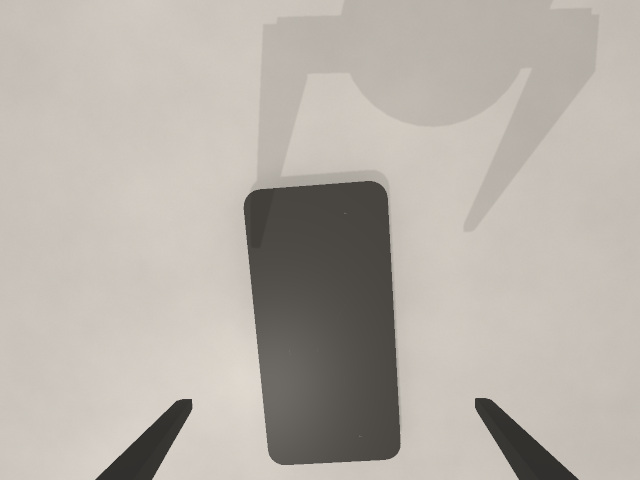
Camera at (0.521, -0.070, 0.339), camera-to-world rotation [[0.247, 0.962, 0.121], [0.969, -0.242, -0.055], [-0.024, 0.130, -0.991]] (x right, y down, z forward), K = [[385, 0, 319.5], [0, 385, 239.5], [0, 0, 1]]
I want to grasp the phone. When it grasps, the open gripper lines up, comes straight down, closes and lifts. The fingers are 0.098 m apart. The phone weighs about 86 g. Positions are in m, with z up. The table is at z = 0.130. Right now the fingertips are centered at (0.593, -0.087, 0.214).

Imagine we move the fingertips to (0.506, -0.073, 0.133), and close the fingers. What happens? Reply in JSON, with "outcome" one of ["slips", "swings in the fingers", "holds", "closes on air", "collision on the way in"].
{"outcome": "closes on air"}
